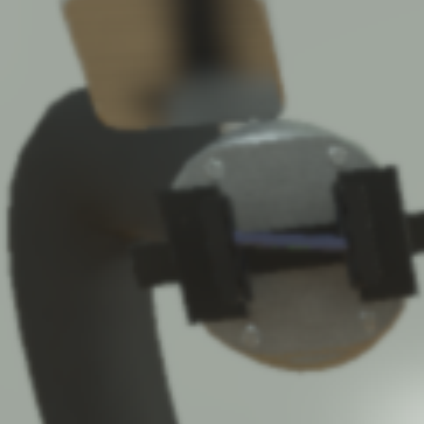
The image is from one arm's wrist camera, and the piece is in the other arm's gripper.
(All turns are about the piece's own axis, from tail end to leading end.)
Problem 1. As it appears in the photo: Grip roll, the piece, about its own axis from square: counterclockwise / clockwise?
clockwise
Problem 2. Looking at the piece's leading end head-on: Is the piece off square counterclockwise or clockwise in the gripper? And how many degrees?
9.3° clockwise
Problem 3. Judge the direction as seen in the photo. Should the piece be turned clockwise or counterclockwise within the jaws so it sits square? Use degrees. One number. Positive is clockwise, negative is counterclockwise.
-9.3
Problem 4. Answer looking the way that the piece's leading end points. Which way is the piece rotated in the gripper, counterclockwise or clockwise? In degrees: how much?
9.3° counterclockwise
